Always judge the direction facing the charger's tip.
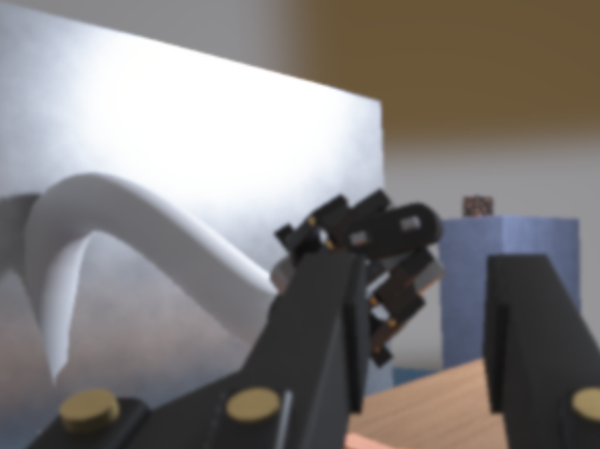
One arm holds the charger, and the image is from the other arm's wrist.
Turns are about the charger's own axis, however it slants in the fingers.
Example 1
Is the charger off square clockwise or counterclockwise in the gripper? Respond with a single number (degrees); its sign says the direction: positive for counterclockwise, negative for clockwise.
-22
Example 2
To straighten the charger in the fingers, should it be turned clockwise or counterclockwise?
counterclockwise
